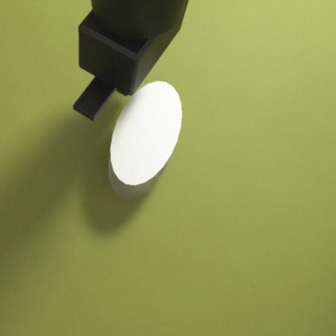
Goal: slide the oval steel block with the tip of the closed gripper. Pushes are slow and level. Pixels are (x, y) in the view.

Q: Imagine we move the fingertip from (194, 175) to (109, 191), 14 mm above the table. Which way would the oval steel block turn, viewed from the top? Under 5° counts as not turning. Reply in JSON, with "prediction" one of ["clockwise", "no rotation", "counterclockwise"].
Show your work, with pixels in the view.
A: In the view, it goes mostly left.
The center of mass is at (144, 140).
The push's line passes below the center of mass.
Pushing left, below the center of mass, turns it clockwise.
Answer: {"prediction": "clockwise"}
